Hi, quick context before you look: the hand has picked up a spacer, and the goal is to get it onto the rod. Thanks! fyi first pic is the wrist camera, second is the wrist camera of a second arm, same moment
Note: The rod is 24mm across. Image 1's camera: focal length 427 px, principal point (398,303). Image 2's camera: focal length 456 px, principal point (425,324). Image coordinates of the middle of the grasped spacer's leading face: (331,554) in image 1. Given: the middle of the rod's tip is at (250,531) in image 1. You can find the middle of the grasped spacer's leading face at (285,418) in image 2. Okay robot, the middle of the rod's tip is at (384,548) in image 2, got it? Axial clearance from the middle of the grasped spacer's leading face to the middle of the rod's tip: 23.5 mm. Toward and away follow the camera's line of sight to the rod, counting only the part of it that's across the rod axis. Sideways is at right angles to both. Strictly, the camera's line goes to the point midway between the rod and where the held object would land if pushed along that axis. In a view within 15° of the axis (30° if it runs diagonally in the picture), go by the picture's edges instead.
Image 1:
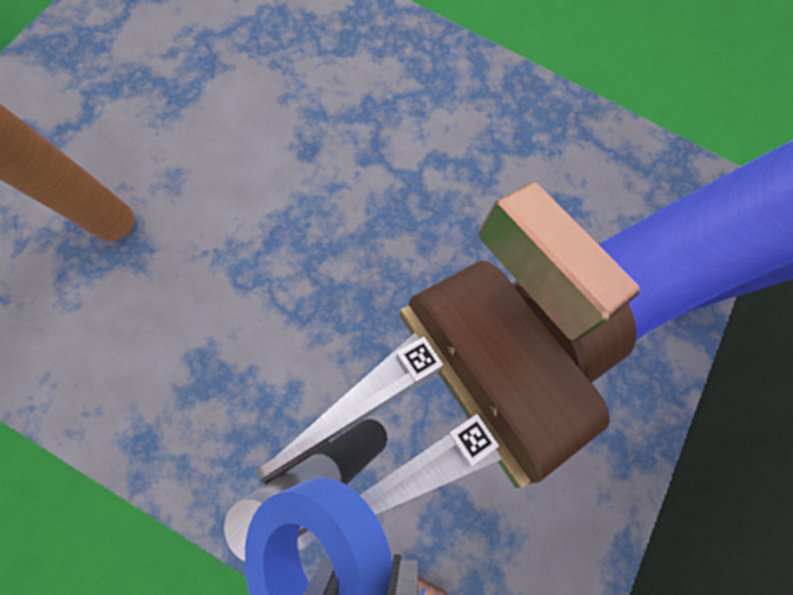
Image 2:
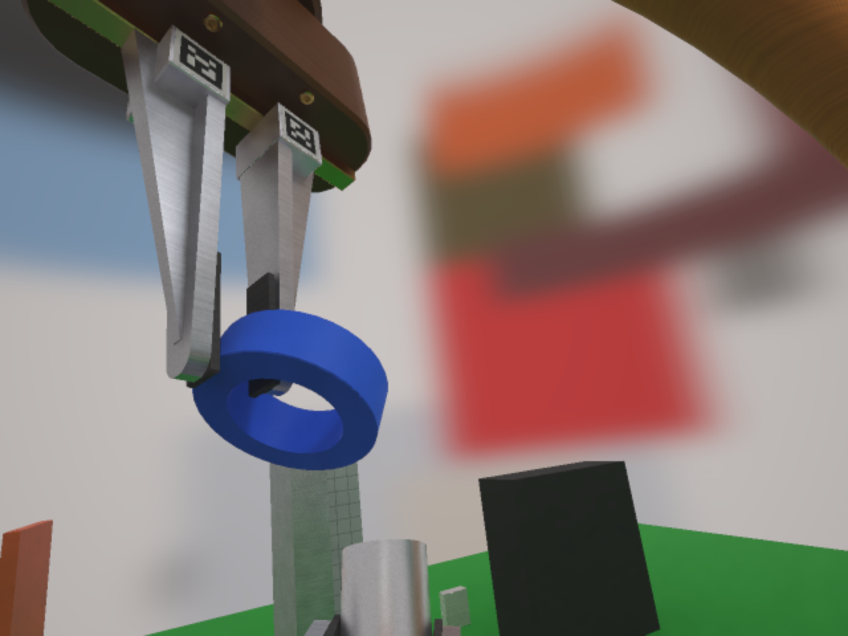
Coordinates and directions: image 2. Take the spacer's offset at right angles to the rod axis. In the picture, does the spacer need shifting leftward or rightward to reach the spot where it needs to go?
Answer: It needs shifting rightward.
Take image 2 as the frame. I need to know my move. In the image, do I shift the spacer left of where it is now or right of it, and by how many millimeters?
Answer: Right of it, 27.3 mm
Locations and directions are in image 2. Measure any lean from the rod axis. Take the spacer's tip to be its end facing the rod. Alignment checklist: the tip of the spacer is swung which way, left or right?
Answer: left
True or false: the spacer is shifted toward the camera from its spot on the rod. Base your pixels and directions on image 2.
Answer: True
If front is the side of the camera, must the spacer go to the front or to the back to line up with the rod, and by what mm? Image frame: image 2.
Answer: To the back, 36.3 mm.
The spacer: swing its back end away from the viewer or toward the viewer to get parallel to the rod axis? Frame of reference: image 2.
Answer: Toward
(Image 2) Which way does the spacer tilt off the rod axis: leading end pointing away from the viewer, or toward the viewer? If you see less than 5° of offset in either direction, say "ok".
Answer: Toward
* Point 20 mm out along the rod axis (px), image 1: (216,558)
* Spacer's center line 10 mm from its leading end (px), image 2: (298,388)
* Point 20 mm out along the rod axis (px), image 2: (383,478)
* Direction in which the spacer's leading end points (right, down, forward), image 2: [-0.12, 0.65, -0.75]
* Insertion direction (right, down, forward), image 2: [0.07, 0.80, -0.59]
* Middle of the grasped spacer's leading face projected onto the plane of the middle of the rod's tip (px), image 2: (273,519)
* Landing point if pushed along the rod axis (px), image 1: (358,520)
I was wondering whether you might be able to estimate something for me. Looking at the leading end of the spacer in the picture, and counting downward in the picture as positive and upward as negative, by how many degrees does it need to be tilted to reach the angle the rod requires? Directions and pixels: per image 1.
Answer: -12°
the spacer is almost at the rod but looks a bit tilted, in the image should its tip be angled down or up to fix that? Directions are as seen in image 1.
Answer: its tip should be angled up.
